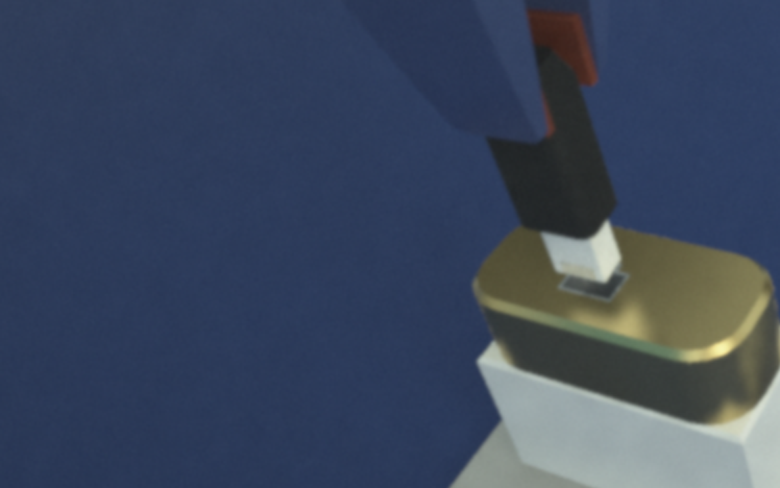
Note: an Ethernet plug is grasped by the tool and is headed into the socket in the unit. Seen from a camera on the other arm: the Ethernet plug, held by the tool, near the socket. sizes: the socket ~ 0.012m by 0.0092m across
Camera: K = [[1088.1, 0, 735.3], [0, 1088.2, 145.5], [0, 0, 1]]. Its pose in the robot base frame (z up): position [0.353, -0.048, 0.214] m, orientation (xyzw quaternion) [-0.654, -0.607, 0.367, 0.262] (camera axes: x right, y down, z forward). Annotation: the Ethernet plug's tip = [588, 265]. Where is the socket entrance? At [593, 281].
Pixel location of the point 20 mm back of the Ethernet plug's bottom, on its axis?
[562, 195]

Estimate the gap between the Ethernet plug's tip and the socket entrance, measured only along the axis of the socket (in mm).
5.7 mm

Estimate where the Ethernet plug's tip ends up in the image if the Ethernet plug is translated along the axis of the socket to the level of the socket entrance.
[595, 285]

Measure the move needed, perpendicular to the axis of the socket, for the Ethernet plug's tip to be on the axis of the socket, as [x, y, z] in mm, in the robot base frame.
[-1.3, -0.5, 0.0]

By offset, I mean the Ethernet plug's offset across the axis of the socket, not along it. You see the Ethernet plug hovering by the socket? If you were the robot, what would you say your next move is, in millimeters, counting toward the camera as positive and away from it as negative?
-1.4 mm

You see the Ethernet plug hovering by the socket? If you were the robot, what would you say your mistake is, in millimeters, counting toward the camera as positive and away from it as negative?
+1.4 mm

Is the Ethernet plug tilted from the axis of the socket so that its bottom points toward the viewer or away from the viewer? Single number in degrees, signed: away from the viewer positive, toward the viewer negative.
+4

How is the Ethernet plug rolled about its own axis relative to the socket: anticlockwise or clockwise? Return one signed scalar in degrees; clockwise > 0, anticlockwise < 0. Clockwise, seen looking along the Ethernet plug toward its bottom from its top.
-3

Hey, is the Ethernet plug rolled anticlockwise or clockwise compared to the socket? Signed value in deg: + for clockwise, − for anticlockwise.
-3

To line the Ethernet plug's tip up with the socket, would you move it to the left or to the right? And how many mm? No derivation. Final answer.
Left, 0.1 mm

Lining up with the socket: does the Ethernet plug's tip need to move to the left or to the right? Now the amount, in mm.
Left, 0.1 mm

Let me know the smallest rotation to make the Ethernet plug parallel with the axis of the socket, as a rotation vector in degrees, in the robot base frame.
[0, -4, 0]

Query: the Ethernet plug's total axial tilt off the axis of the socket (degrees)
4°
